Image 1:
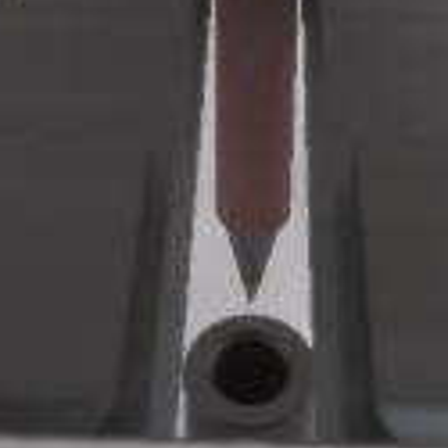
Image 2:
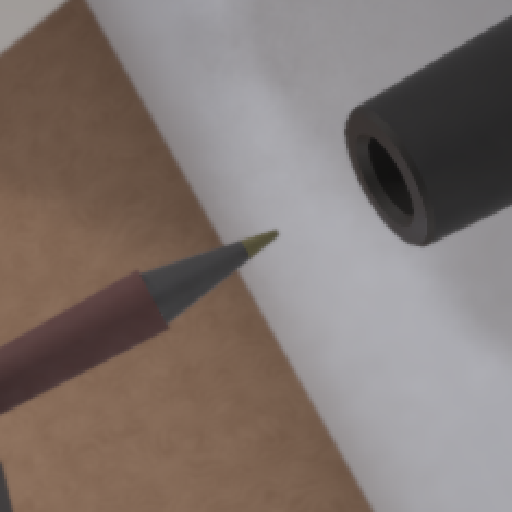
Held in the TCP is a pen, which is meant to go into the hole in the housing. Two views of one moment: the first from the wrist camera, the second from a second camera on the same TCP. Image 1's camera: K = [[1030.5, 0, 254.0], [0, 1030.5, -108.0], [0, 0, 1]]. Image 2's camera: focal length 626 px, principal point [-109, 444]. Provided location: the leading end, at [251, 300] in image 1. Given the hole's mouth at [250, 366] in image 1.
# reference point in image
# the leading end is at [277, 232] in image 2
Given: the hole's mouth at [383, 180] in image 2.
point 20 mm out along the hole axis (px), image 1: [253, 233]
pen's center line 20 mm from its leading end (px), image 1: [254, 157]
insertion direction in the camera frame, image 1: [-0.02, 0.89, 0.46]
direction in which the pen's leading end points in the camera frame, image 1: [-0.02, 0.89, 0.46]
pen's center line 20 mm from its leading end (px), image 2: [97, 329]
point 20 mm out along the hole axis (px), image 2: [176, 291]
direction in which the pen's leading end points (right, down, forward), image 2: [0.79, -0.42, -0.45]
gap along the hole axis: 9 mm
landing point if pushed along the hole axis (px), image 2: [378, 178]
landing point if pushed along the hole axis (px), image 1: [249, 358]
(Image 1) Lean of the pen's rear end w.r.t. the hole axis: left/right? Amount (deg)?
0°
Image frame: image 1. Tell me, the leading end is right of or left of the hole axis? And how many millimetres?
0 mm
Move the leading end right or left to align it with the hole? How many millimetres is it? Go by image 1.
0 mm
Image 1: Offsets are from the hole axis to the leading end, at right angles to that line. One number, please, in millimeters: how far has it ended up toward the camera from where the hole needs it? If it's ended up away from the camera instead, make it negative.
-1 mm
